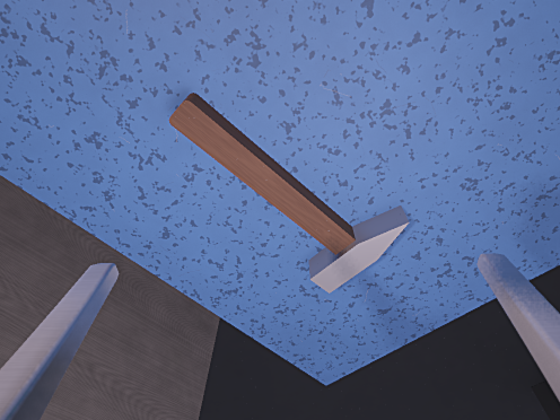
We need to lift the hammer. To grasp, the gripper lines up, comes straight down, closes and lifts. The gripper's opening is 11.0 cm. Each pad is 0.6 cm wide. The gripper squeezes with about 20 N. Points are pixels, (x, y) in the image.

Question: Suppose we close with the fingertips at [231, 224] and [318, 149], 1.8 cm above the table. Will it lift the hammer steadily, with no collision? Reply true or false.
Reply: false
